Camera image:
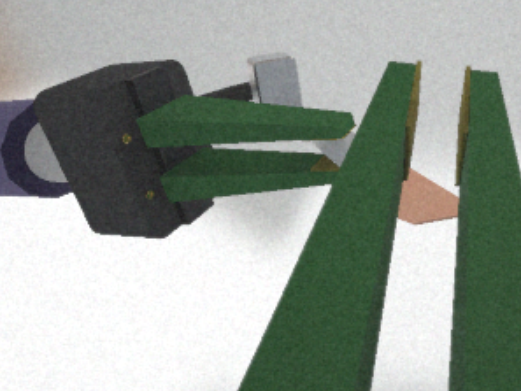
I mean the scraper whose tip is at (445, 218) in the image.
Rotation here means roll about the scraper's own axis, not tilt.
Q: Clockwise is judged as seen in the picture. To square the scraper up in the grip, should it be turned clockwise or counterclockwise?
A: counterclockwise

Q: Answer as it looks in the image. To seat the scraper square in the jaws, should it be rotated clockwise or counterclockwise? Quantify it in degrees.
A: counterclockwise, 16 degrees

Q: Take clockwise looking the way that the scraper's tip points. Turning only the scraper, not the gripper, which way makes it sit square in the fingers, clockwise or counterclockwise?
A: clockwise
